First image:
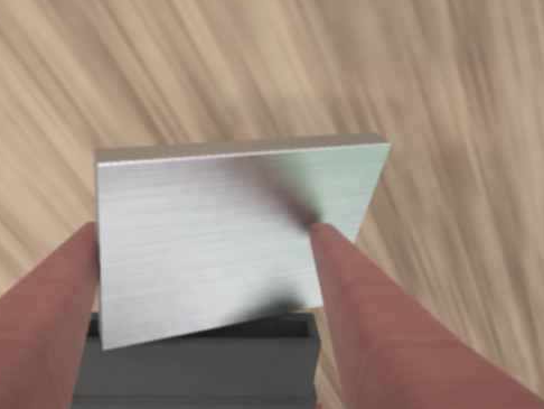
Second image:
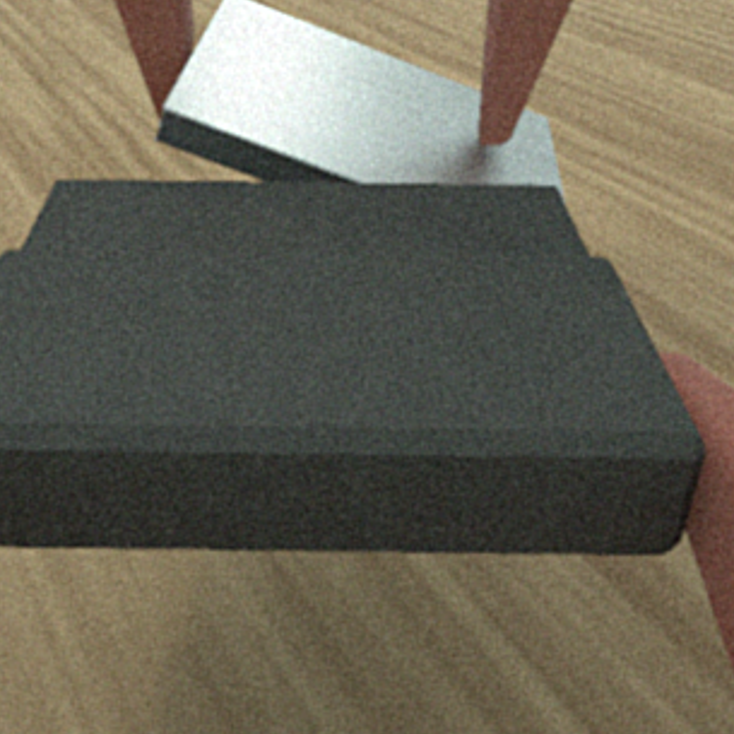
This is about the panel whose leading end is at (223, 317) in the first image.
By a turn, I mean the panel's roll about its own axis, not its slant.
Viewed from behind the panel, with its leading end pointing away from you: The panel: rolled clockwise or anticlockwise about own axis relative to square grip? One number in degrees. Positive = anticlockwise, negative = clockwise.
19

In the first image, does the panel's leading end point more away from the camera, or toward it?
away
